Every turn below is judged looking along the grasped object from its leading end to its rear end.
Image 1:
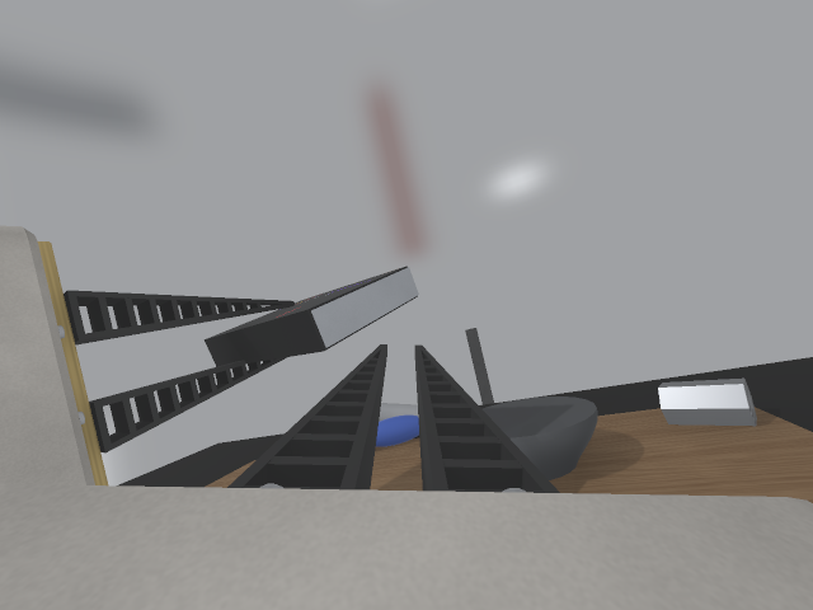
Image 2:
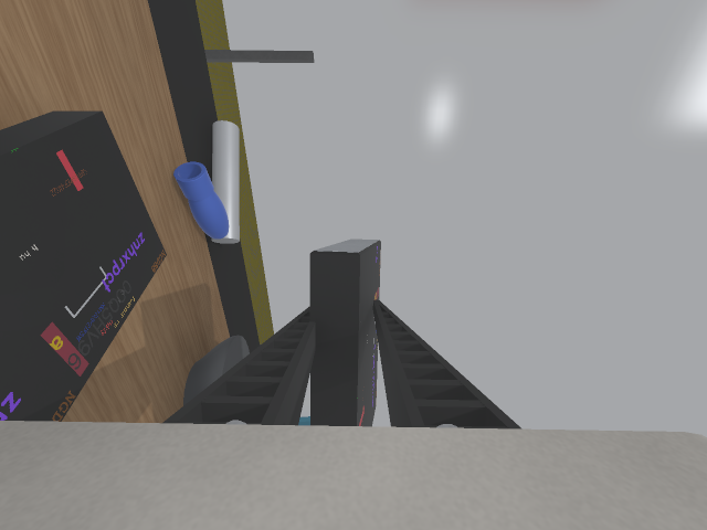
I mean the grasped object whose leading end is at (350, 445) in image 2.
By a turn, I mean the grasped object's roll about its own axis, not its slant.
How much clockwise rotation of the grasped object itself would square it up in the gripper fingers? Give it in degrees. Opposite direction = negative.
11
